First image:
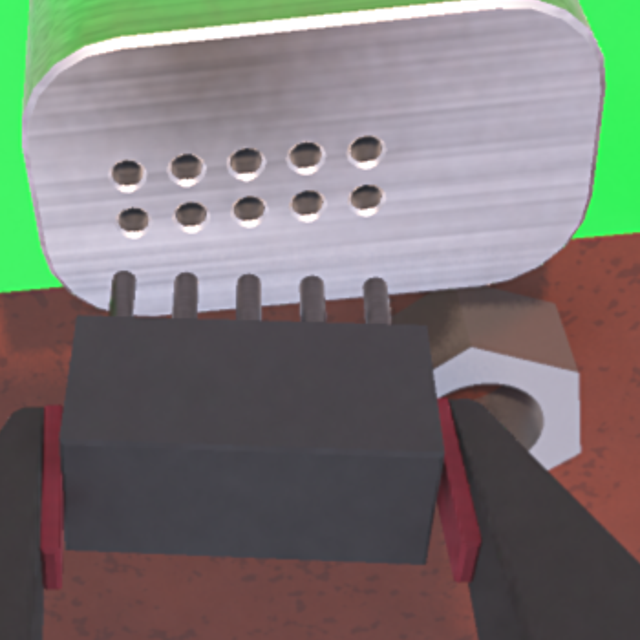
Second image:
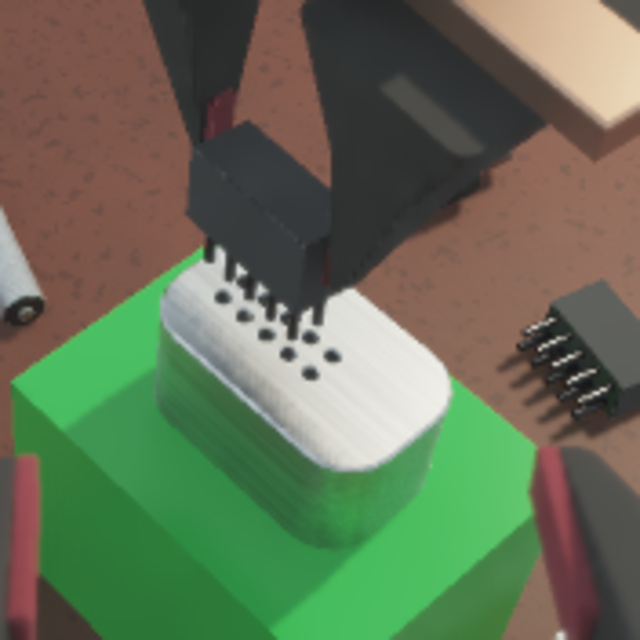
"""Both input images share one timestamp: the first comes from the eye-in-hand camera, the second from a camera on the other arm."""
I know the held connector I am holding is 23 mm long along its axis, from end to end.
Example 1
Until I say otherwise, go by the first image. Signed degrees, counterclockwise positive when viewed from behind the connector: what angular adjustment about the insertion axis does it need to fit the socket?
+5

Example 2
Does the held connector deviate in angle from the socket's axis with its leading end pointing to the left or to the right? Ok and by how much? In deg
Right, 4 degrees

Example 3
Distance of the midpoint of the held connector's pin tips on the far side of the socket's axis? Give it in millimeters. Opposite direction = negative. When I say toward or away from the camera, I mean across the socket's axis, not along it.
4

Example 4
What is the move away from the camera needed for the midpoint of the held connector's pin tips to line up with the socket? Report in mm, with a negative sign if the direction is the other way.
-4

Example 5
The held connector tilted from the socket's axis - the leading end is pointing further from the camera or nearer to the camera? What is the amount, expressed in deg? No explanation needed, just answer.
Further, 4 degrees

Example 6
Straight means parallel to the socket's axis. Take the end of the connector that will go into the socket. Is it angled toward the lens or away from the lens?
Away from the lens

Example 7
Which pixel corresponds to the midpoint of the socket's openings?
(247, 187)

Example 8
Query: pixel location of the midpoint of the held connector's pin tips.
(247, 308)

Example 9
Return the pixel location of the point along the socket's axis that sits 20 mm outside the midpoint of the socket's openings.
(266, 343)

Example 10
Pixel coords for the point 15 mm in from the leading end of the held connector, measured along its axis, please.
(247, 429)

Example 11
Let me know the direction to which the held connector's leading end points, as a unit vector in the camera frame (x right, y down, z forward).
[0.08, -0.64, 0.76]

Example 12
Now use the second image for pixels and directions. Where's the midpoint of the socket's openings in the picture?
(277, 326)

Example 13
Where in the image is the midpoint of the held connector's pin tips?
(262, 290)

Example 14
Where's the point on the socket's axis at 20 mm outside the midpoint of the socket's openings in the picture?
(289, 246)

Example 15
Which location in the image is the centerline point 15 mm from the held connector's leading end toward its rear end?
(271, 220)

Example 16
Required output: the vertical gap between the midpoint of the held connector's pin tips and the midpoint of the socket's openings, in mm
11 mm

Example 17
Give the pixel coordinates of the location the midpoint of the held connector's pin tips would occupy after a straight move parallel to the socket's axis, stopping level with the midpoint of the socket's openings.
(255, 334)

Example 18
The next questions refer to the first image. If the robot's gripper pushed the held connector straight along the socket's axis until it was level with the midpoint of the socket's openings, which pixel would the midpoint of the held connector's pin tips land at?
(238, 223)
